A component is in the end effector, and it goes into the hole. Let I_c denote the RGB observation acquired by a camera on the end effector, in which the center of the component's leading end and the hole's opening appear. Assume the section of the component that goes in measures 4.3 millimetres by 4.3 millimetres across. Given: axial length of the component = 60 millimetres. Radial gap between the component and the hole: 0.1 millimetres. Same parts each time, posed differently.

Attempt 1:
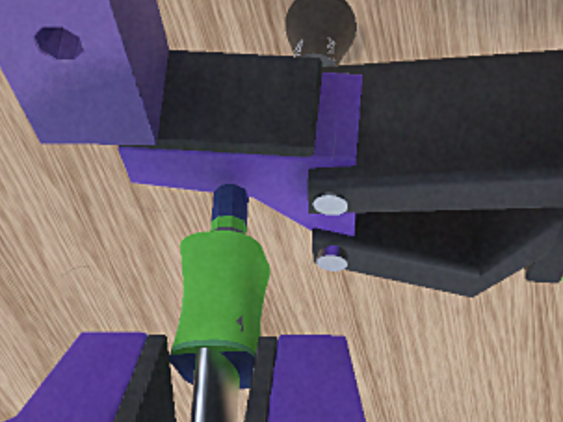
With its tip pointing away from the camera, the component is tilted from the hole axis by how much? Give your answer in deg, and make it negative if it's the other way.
0
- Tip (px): [231, 193]
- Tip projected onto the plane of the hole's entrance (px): [232, 184]
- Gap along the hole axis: 0.001 m

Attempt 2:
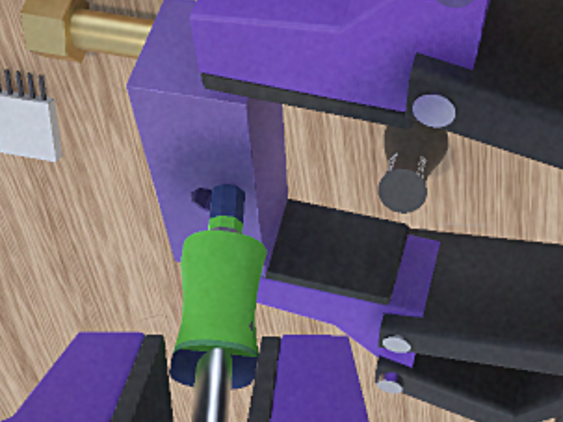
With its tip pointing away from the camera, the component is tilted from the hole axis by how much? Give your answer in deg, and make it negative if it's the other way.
-1
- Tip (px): [228, 193]
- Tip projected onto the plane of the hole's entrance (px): [229, 189]
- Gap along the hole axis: 0.001 m

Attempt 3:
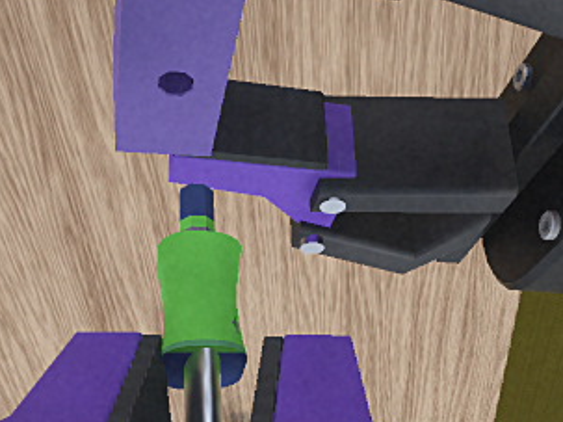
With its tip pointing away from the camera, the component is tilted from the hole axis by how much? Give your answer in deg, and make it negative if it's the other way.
3
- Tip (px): [196, 192]
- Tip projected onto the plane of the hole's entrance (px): [189, 92]
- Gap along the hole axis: 0.016 m
